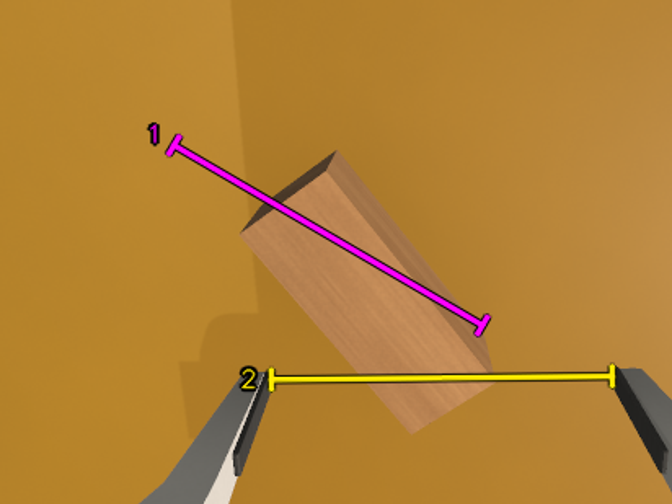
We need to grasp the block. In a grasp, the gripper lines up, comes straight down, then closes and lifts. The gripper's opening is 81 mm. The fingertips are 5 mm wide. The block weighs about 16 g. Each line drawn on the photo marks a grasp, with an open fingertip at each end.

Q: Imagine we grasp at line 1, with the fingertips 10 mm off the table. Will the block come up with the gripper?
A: No.
